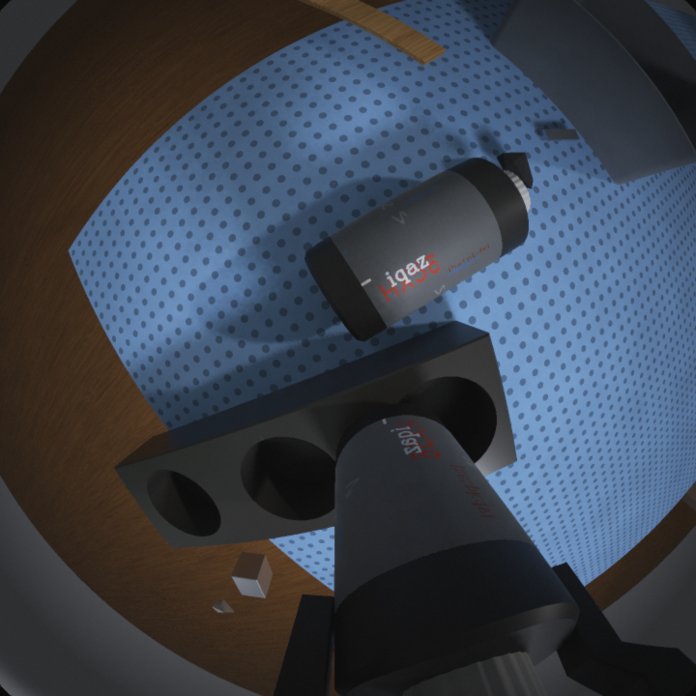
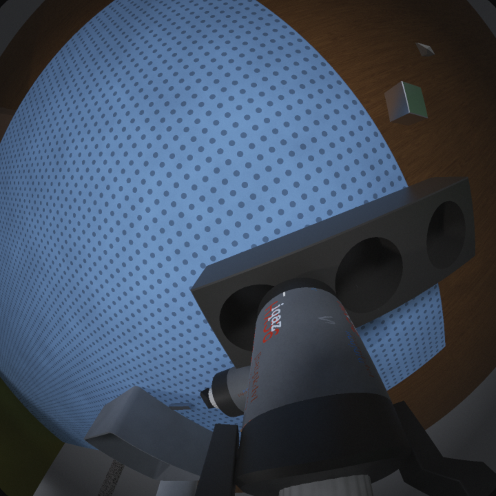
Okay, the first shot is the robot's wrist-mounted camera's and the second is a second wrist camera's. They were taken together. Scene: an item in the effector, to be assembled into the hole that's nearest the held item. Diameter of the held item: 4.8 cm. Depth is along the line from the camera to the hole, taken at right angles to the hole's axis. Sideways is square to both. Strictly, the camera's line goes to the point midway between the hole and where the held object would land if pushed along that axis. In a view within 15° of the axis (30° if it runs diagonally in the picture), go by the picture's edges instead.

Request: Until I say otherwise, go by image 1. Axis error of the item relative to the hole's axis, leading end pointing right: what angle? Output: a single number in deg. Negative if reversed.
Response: -4
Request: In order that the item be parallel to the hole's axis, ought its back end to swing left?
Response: Yes
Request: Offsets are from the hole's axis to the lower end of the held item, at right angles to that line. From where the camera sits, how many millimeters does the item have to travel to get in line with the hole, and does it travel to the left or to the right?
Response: 23.2 mm, to the right
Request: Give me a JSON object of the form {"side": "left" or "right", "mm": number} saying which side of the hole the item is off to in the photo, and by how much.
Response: {"side": "left", "mm": 23.2}
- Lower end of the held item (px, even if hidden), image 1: [393, 455]
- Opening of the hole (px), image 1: [444, 431]
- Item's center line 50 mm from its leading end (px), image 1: [422, 541]
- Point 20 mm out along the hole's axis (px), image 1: [457, 455]
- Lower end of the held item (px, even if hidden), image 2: [299, 314]
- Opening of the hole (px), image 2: [260, 321]
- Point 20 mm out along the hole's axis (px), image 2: [261, 342]
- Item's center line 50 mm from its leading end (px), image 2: [311, 382]
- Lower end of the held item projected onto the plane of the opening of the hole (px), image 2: [297, 310]
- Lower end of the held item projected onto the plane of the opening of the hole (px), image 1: [392, 449]
